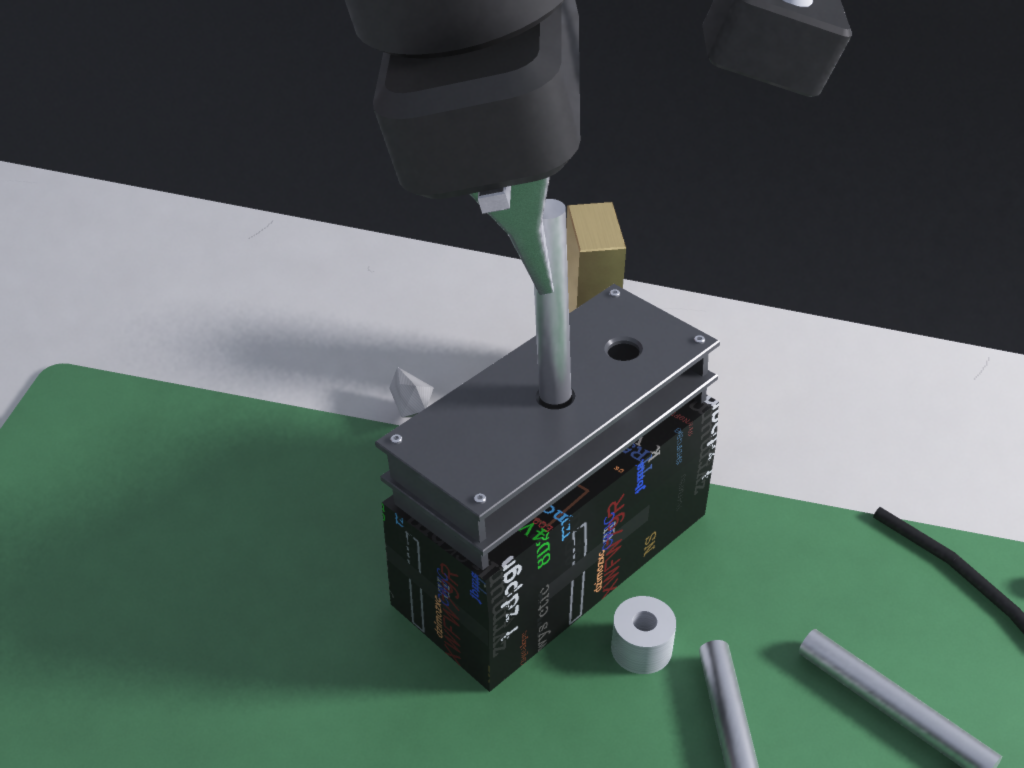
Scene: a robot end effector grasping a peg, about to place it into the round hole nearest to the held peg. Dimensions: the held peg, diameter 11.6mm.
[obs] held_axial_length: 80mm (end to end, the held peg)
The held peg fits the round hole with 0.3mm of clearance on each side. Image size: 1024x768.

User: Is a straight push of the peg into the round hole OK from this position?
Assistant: Yes. It's lined up and straight, so push it straight in.
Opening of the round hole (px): [555, 396]
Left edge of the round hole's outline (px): [538, 396]
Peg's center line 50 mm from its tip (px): [550, 282]
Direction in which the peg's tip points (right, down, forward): [0.05, 0.76, 0.65]
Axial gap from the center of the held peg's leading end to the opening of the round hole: 1.2 mm
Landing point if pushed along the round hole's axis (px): [555, 396]
